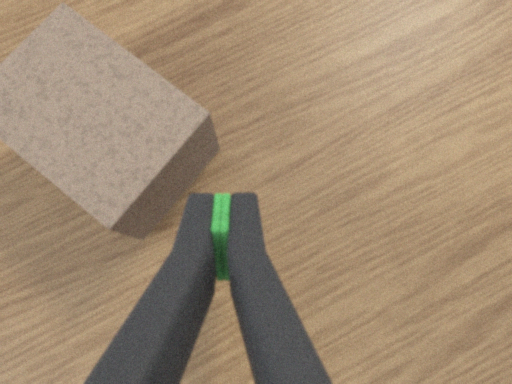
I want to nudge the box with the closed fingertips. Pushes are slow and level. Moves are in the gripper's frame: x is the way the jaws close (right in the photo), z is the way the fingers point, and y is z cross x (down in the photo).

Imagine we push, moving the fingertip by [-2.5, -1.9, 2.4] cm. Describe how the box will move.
It slides, and turns counterclockwise by about 10° (seen from above).

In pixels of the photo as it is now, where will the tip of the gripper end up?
[152, 133]
